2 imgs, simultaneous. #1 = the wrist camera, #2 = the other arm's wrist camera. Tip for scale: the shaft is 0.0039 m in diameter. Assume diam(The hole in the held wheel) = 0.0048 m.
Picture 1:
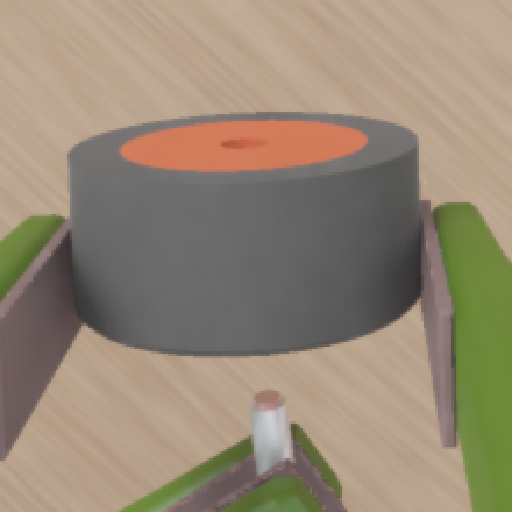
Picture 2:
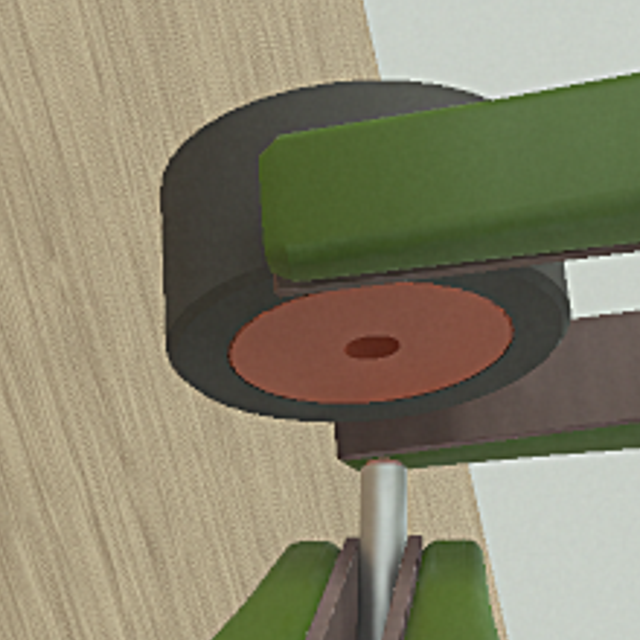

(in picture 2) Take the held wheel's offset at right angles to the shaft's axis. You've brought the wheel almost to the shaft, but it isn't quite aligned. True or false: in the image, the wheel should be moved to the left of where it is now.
False

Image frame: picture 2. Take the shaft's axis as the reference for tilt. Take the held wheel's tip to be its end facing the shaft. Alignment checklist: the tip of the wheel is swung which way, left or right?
right

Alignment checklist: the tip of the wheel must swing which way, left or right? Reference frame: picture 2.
left

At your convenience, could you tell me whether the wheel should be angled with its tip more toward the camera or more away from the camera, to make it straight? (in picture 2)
Away

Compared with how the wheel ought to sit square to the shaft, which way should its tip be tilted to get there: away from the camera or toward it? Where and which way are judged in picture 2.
Away from the camera

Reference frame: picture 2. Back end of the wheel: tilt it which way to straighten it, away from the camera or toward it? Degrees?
Toward the camera, 5.0°
